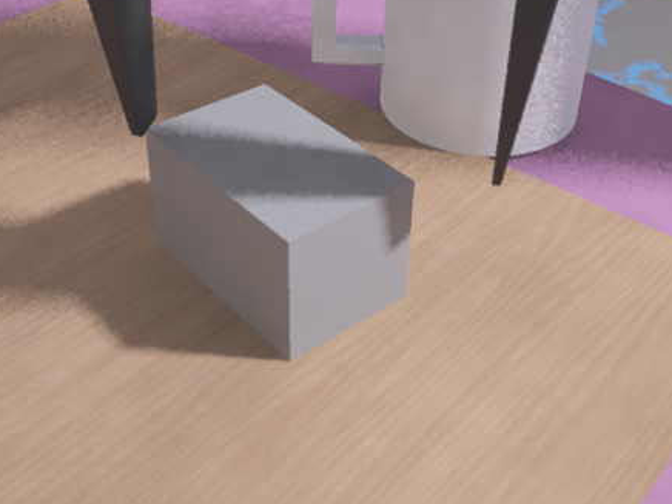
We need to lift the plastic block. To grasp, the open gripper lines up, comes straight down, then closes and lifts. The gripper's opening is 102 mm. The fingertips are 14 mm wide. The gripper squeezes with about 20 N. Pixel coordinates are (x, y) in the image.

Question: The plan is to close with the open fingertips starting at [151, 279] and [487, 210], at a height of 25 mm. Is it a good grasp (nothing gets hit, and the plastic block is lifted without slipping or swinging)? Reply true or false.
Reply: true
